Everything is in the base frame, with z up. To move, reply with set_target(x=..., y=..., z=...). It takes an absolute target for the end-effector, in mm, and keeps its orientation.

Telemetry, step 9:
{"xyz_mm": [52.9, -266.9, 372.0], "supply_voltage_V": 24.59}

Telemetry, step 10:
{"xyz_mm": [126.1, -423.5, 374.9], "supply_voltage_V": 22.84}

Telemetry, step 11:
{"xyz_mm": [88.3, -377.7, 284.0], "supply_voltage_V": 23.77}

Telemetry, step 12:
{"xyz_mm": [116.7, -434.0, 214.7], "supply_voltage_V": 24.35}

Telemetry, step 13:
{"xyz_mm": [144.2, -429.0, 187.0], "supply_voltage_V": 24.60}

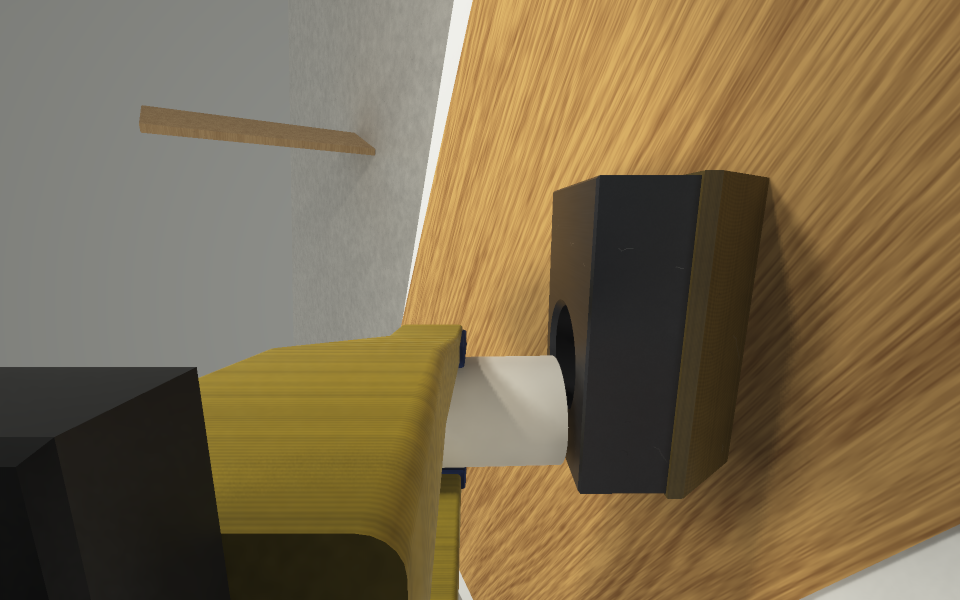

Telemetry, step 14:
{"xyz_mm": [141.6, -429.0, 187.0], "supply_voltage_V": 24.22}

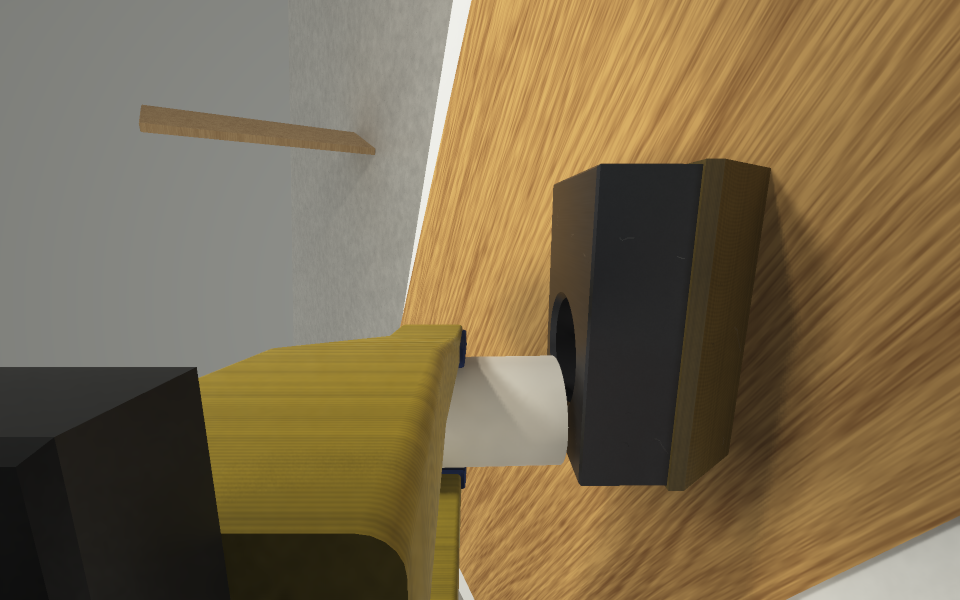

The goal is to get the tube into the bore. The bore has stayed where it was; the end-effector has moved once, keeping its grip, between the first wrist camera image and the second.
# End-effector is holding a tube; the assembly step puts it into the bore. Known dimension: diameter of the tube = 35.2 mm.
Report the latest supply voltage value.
24.22 V
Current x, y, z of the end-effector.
[141.6, -429.0, 187.0]
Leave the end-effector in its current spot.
set_target(x=141.6, y=-429.0, z=187.0)
